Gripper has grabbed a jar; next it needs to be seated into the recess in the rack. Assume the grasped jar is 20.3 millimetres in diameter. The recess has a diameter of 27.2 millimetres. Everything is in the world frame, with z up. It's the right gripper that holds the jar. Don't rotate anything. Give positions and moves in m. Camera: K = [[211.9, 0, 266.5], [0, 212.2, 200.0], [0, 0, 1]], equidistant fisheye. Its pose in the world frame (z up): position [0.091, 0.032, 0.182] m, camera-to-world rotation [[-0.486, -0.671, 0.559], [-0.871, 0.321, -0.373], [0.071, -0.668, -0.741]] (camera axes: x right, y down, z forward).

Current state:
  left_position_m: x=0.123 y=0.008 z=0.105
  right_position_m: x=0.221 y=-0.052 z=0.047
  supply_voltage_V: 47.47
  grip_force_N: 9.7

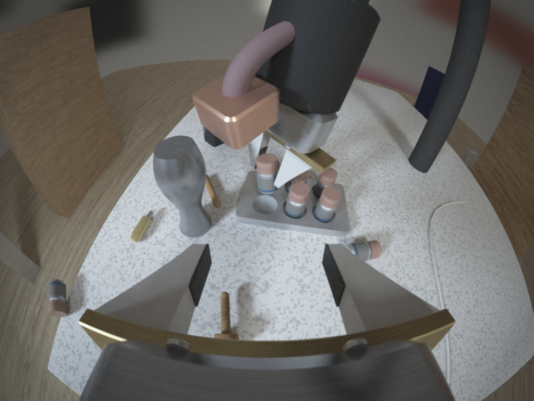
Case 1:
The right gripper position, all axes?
x=0.221 y=-0.052 z=0.047

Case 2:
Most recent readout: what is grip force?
9.7 N

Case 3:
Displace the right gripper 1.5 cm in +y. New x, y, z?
x=0.221 y=-0.037 z=0.047
